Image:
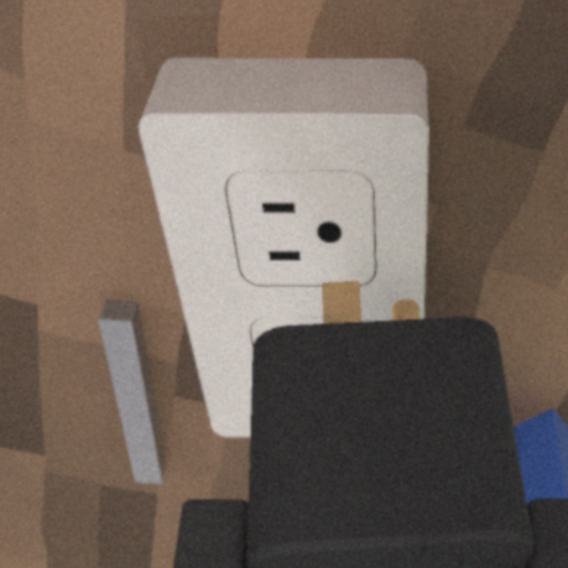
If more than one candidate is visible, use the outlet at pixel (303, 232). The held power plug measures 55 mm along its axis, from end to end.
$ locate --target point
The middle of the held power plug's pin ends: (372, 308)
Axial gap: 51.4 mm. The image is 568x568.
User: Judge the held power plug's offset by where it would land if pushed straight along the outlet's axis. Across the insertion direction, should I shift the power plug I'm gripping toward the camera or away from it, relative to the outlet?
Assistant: I should shift it away from the camera.
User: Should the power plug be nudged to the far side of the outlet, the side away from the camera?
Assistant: Yes
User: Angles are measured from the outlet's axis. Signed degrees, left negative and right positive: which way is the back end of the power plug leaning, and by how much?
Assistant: +5.0°
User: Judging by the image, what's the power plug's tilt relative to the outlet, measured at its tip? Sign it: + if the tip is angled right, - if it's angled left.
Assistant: -5.0°
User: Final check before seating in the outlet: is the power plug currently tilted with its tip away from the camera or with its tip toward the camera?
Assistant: It is tilted with its tip 7.8° toward the camera.
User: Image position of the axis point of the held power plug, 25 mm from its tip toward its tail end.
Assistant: (380, 423)
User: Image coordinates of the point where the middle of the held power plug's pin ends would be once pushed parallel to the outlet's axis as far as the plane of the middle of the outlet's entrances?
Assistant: (377, 156)
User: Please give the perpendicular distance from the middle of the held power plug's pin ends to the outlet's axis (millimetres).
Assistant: 25.5
